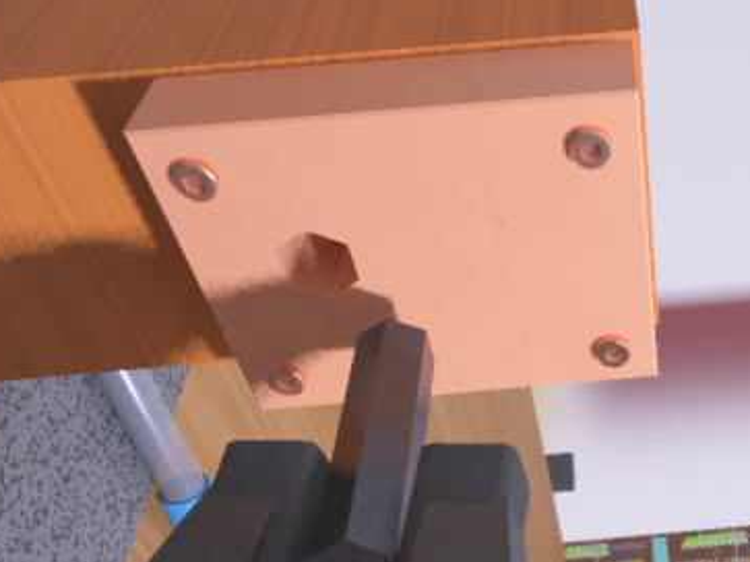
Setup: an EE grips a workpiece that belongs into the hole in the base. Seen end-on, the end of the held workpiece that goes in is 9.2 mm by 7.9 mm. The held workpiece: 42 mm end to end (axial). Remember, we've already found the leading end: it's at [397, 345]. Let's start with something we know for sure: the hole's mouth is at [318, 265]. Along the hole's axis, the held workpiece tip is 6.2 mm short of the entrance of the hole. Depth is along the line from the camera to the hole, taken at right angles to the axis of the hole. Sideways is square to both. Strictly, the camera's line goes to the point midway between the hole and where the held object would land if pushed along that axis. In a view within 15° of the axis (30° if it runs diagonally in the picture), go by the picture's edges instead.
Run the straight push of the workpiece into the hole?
No. Move the workpiece 10 mm to the left and 4 mm nearer to the camera. Then push it straight in.

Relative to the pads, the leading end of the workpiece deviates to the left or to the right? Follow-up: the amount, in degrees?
left, 8°

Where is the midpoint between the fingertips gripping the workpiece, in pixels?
[382, 464]

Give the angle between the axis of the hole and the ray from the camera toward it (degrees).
37°

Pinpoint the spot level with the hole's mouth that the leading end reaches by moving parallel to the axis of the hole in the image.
[403, 313]

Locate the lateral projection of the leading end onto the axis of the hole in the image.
[309, 297]
